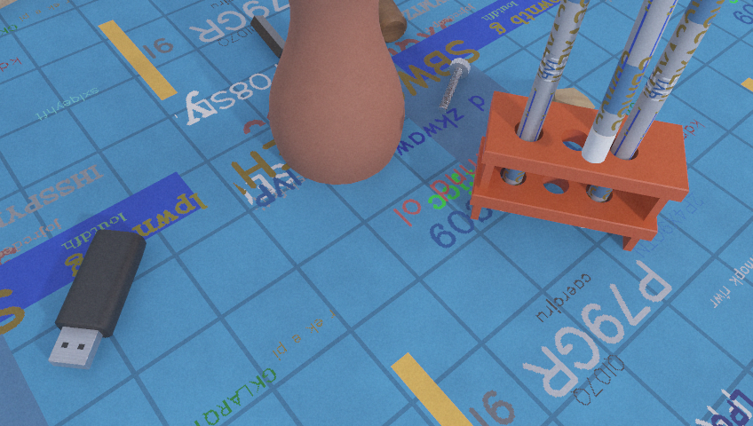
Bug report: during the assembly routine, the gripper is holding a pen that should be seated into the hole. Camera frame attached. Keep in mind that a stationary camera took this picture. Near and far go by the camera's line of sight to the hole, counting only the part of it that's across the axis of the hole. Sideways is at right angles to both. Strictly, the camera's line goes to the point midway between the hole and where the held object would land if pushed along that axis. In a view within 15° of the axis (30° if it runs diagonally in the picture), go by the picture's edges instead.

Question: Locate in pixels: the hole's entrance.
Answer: (575, 139)

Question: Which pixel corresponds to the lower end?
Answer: (592, 157)

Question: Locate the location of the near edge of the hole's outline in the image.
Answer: (571, 149)

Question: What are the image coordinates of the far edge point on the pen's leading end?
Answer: (594, 151)

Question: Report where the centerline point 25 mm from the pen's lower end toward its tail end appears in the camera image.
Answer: (619, 95)

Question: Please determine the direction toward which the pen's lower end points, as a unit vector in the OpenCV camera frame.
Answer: [-0.03, 0.63, 0.77]

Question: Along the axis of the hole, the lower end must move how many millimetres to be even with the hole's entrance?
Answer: 9.2 mm

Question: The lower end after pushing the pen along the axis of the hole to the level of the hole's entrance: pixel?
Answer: (583, 175)

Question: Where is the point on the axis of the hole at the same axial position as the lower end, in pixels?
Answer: (584, 121)

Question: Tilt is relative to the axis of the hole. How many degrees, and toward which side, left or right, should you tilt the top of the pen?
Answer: 2 degrees, right

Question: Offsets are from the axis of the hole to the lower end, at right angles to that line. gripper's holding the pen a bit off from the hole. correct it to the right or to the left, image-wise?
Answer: to the left

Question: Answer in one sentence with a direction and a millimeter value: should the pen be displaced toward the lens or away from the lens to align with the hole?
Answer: It should be displaced 13.7 mm away from the lens.

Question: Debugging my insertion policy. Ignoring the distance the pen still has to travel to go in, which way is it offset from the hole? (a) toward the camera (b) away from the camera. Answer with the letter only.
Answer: a

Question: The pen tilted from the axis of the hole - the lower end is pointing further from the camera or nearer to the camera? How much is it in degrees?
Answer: 3° nearer

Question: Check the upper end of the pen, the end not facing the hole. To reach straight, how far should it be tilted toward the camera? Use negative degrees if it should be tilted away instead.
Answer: 3°
